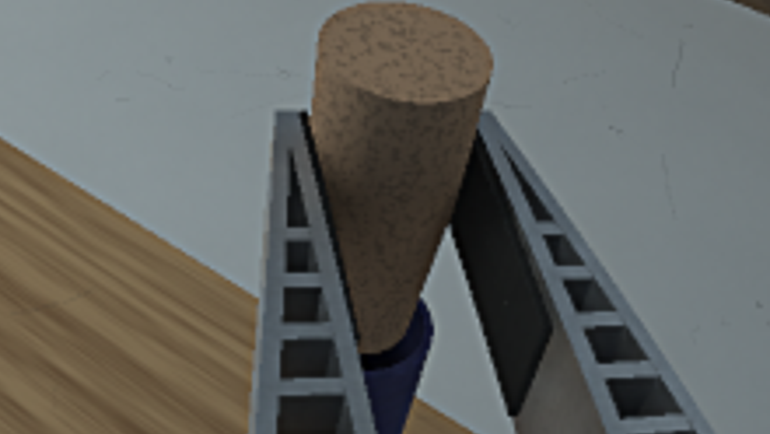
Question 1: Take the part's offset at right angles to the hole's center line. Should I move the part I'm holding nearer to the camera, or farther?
I should move it farther.
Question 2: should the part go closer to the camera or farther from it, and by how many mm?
farther from the camera, 1.1 mm
